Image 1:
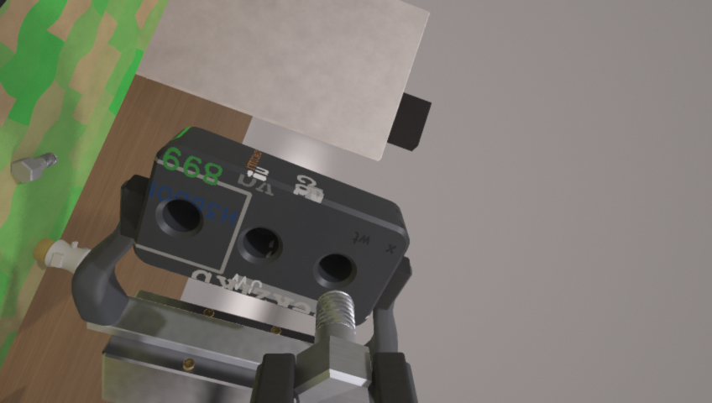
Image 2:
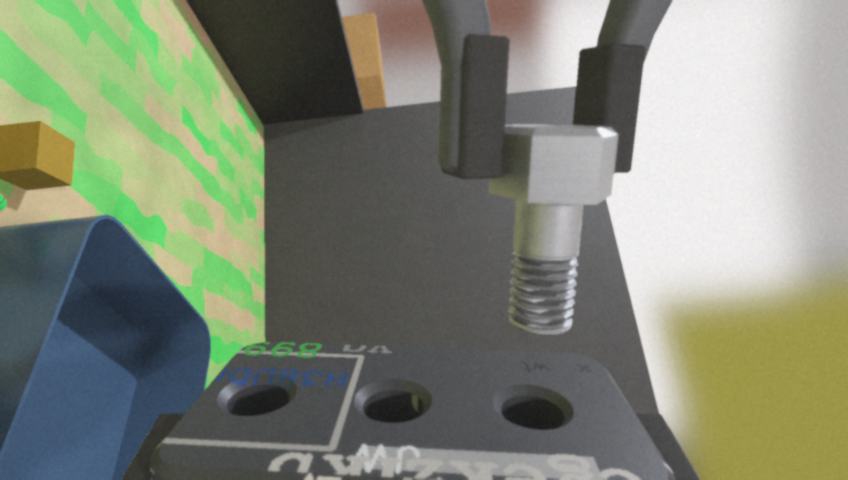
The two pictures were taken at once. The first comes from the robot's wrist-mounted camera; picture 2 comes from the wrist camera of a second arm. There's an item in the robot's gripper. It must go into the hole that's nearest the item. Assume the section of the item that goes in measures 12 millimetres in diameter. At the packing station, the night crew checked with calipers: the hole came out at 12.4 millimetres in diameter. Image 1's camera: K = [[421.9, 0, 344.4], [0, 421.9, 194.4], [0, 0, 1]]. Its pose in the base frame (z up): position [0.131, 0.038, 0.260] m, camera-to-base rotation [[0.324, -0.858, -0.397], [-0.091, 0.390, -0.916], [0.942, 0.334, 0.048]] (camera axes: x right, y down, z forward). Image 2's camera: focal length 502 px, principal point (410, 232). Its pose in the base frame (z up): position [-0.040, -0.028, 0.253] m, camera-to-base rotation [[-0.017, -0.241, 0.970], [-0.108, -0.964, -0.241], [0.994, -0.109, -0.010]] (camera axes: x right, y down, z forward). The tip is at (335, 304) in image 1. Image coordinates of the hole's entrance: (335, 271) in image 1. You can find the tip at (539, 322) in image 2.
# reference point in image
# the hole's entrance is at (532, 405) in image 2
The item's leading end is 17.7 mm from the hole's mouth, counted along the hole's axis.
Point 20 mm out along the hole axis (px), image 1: (335, 309)
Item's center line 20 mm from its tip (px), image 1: (335, 352)
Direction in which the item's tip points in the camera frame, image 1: [-0.02, -0.43, 0.90]
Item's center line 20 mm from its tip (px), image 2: (547, 219)
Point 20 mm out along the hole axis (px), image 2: (540, 311)
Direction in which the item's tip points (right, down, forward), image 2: [-0.01, 0.97, 0.24]
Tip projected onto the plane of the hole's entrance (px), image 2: (532, 405)
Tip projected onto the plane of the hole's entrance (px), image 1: (335, 271)
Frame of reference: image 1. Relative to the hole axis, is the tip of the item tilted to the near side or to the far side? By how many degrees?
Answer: 0.0°
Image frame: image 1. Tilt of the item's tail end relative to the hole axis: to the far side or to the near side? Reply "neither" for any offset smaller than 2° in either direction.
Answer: neither
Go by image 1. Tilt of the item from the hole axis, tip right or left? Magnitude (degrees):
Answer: 0.0°
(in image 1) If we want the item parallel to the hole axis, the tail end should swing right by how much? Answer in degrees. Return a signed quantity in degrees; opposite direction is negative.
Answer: 0.0
